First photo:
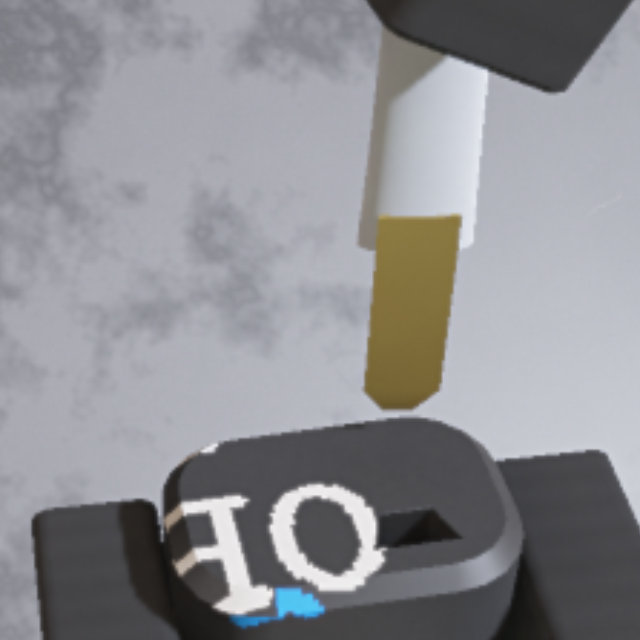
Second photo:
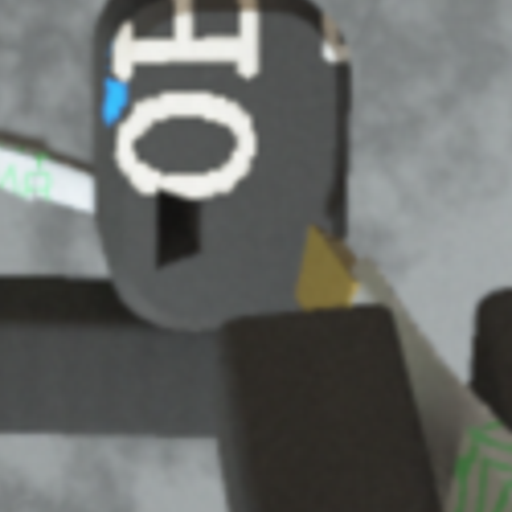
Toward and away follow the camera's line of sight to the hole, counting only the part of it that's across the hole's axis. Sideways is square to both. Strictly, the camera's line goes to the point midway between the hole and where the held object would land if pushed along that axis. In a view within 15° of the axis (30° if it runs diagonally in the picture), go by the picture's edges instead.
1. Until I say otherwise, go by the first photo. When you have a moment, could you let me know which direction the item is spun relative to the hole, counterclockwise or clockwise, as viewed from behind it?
Clockwise
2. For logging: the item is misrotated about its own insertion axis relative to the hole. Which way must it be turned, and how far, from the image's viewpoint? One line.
counterclockwise 10 degrees
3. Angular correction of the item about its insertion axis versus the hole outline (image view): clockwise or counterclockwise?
counterclockwise
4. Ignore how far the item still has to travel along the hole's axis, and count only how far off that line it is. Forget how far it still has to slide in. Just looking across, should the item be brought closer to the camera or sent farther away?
closer
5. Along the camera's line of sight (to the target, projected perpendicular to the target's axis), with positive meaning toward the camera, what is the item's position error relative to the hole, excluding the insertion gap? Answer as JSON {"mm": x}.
{"mm": -9.3}
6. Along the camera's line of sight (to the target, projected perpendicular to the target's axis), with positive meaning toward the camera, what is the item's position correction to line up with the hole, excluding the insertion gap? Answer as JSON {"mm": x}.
{"mm": 9.3}
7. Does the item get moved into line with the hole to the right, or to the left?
right
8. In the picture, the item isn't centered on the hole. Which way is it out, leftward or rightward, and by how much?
Leftward, 1.9 mm
